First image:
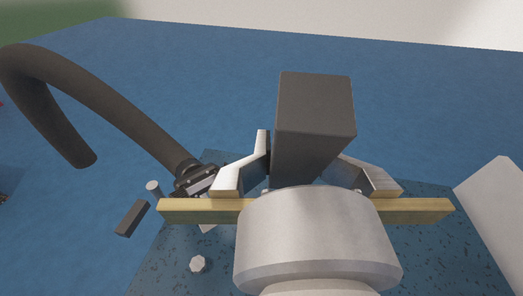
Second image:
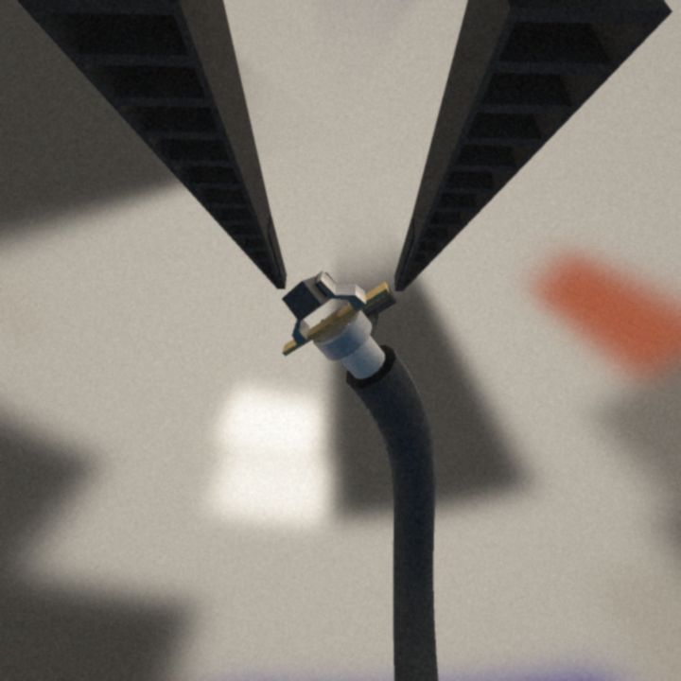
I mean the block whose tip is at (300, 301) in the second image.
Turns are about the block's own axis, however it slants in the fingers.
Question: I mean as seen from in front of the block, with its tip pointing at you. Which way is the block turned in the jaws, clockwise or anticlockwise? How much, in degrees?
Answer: Anticlockwise, 6°

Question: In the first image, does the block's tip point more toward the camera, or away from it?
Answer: Away
